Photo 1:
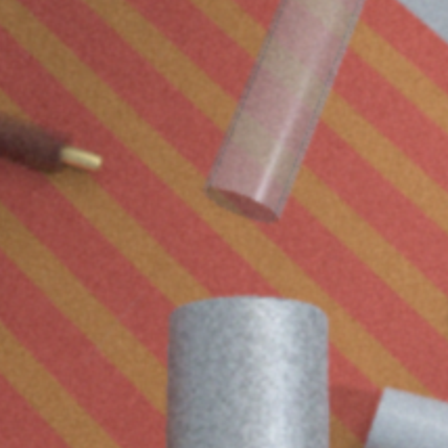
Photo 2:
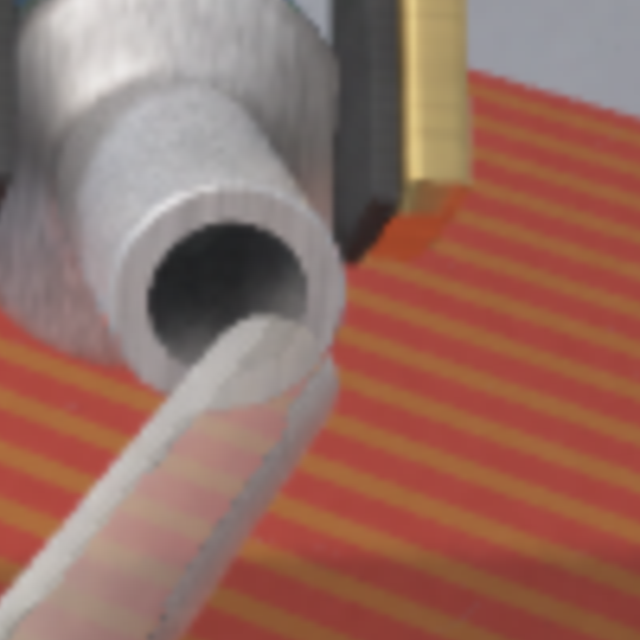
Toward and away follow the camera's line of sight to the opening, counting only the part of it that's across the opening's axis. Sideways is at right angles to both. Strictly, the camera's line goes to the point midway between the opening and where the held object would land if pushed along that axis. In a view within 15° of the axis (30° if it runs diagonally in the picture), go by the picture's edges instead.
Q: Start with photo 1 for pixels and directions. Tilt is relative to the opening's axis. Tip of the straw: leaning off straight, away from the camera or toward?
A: Away

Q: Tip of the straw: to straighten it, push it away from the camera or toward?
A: Toward

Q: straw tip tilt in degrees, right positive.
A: -20.6

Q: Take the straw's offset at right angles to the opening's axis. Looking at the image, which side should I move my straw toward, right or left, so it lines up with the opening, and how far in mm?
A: Right, 1.0 mm

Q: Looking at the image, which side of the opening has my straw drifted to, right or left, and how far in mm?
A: Left, 1.0 mm

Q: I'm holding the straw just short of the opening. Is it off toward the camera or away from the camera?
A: It's off away from the camera.

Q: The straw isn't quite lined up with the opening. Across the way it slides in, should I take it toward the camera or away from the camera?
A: toward
